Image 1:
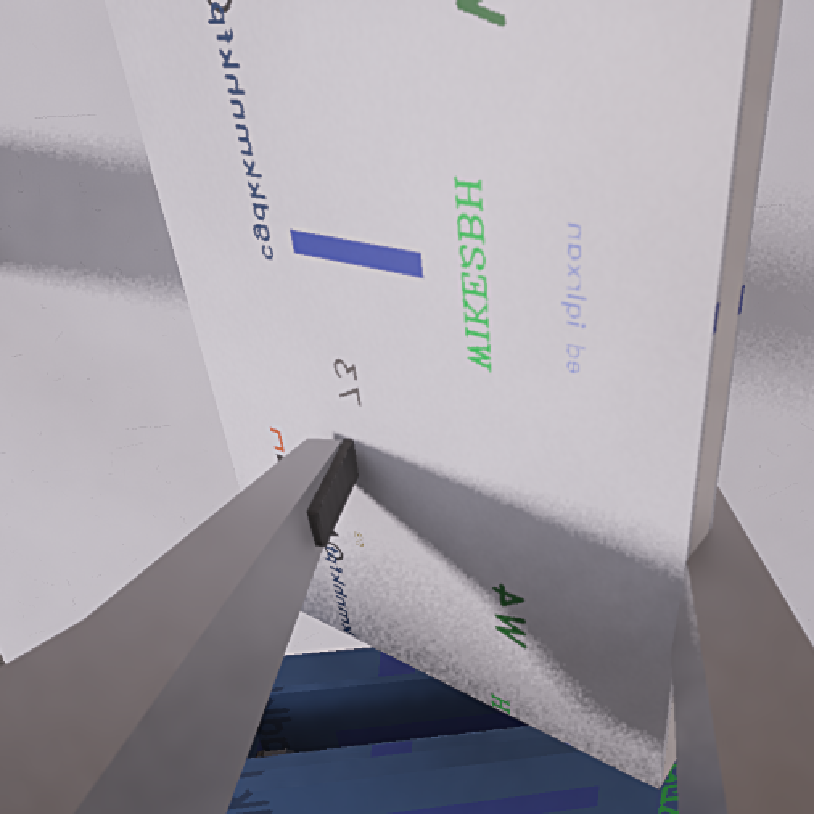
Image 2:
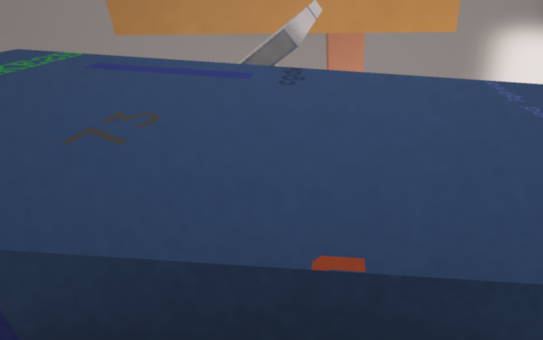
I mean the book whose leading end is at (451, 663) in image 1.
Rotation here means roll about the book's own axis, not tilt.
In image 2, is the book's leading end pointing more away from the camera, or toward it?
toward
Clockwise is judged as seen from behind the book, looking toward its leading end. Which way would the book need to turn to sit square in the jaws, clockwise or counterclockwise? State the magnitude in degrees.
counterclockwise, 28°
